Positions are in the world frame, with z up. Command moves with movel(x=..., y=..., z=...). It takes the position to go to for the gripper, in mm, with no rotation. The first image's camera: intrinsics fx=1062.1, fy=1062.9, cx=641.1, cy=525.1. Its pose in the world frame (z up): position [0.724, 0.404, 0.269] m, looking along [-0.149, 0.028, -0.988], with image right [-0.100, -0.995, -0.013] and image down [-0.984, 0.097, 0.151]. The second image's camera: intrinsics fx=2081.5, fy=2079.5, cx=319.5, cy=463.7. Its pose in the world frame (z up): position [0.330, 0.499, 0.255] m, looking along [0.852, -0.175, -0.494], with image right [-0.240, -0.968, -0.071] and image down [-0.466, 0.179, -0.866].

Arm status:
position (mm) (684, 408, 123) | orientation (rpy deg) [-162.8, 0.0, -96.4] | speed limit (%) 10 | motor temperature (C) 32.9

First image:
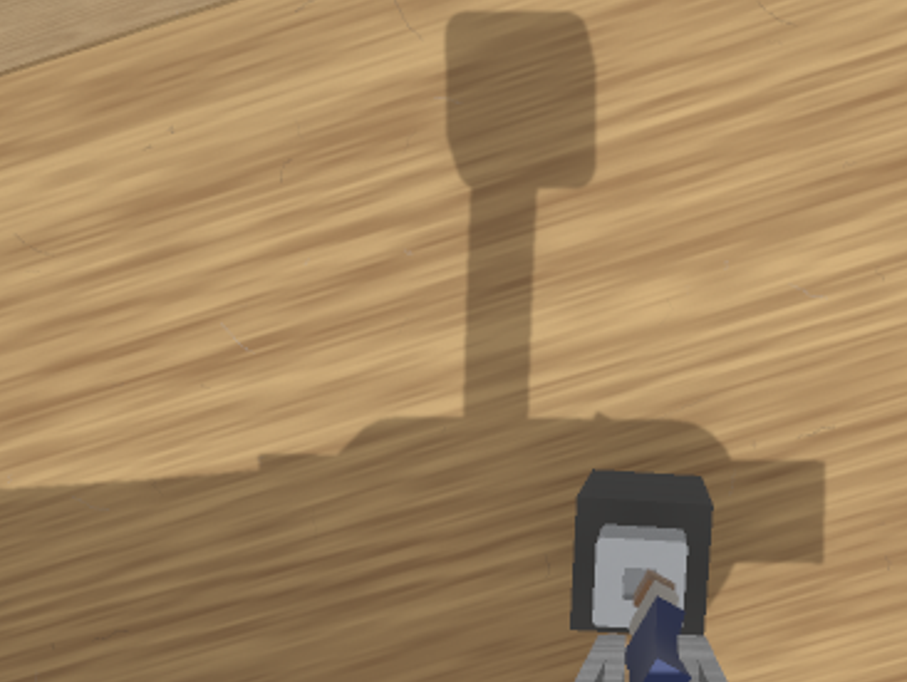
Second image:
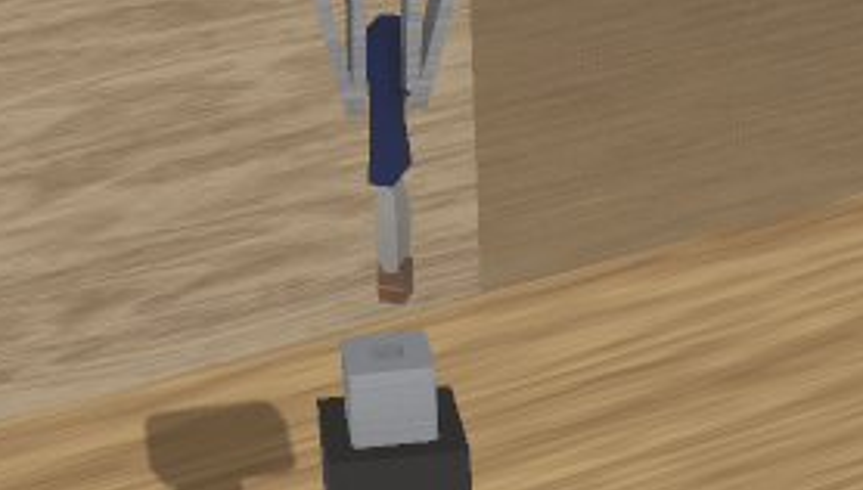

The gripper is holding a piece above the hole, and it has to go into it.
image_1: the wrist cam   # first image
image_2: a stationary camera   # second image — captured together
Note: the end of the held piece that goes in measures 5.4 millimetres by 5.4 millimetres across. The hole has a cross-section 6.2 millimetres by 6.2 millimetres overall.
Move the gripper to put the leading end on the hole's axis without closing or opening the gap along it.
movel(x=683, y=411, z=123)
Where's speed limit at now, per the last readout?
10%
